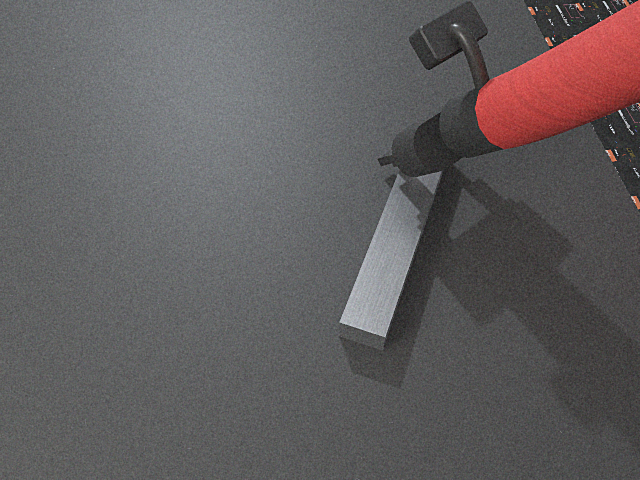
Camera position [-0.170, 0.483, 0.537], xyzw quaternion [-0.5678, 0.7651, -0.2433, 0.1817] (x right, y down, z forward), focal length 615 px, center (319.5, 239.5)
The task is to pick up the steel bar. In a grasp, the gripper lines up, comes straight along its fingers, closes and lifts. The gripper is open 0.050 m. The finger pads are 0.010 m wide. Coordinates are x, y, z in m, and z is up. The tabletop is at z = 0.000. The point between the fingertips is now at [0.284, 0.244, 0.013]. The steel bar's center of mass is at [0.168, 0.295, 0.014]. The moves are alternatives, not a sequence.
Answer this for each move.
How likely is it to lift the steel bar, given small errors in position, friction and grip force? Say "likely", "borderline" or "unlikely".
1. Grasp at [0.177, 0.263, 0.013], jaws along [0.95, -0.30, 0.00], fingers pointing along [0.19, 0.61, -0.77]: unlikely
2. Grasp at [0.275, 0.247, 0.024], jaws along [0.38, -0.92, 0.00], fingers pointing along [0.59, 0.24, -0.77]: unlikely
